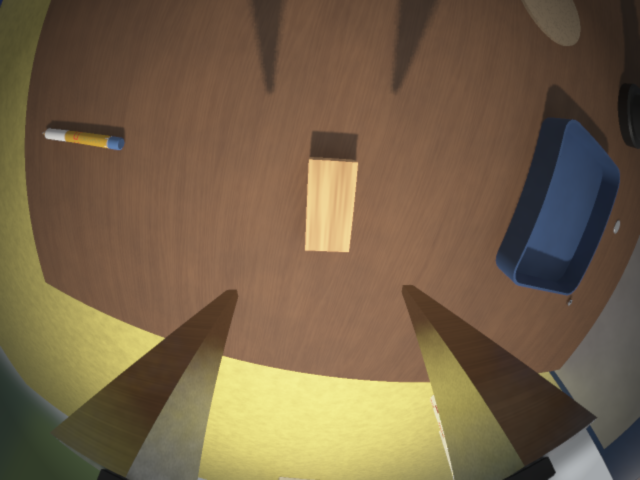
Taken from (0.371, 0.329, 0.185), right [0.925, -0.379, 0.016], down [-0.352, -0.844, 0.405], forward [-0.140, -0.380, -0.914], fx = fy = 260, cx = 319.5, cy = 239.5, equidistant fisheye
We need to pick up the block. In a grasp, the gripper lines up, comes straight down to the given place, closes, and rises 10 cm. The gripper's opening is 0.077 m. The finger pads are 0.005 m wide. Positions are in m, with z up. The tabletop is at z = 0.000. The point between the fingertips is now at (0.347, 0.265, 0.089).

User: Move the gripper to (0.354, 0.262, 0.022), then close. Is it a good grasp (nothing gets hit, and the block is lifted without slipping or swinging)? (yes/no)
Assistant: no

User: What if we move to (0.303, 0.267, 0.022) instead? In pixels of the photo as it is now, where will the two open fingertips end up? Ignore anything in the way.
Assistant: (212, 255) and (315, 253)

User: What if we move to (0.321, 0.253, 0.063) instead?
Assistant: (223, 296) and (352, 294)

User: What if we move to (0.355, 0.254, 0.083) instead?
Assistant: (266, 299) and (418, 293)

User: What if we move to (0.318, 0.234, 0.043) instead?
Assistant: (243, 301) and (353, 299)
